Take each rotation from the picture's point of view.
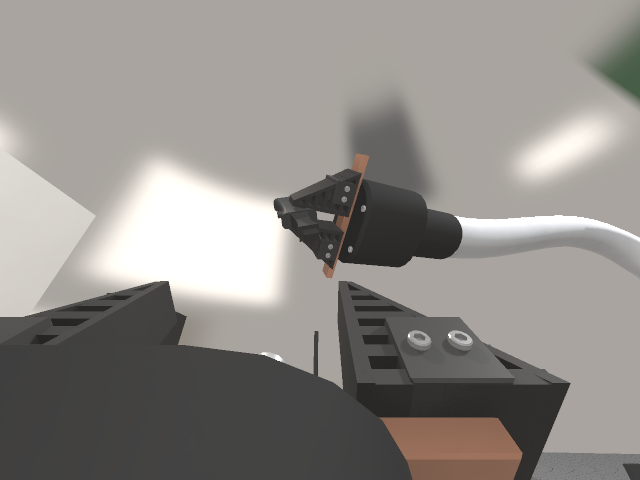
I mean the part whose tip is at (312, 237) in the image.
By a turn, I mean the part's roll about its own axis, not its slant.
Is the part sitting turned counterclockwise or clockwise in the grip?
counterclockwise
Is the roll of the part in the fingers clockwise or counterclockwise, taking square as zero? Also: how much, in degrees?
counterclockwise, 18°
